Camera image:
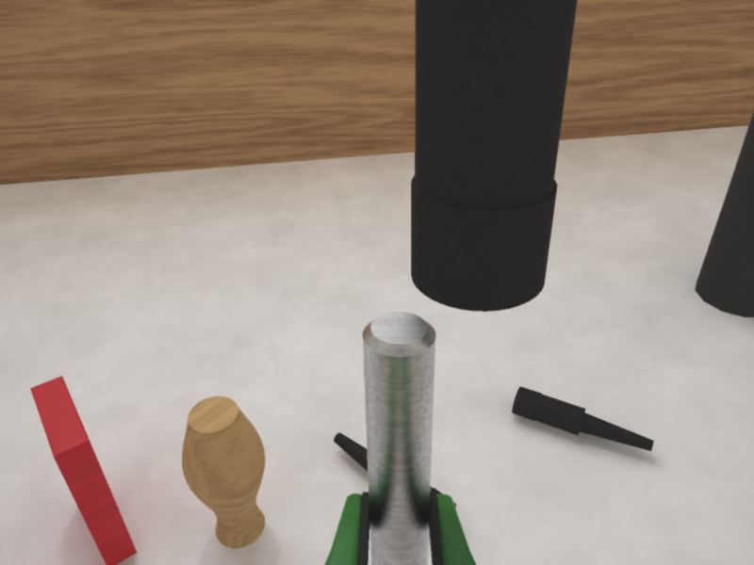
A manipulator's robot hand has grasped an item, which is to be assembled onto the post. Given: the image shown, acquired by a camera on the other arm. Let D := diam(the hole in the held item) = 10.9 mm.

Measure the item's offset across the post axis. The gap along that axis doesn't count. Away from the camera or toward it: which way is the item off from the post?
away
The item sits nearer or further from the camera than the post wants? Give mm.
Further, 9.1 mm.
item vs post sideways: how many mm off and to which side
10.5 mm, right
